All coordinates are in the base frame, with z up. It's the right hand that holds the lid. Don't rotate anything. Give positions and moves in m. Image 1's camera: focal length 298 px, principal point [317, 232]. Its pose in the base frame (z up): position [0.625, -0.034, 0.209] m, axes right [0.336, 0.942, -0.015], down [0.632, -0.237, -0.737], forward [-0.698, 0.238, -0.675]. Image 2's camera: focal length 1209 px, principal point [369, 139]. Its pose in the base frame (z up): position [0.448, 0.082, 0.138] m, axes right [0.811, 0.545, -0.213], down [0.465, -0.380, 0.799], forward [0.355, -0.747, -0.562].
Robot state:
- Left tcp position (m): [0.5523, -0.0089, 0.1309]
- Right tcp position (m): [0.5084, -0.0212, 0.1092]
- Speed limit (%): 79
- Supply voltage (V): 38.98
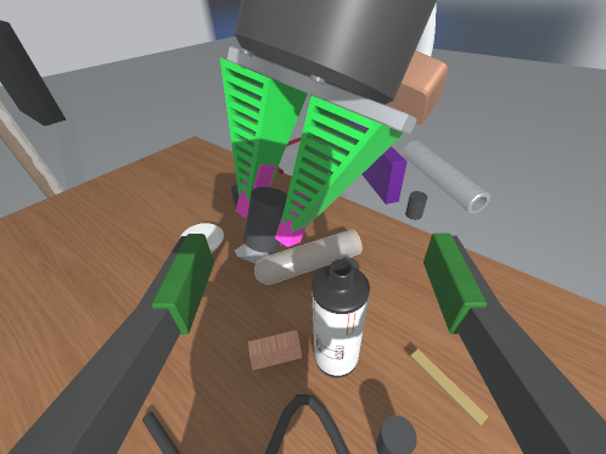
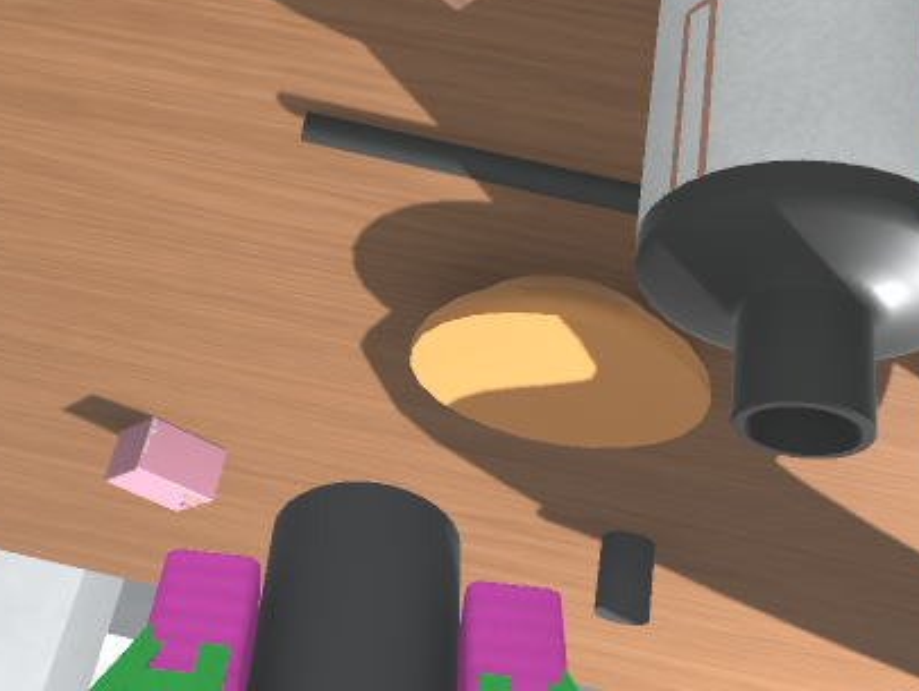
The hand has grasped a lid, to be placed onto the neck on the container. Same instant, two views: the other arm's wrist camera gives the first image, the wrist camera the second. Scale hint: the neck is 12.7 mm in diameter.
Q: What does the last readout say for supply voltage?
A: 38.98 V
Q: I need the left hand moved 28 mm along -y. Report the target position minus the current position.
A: [0.0000, -0.0280, 0.0000]
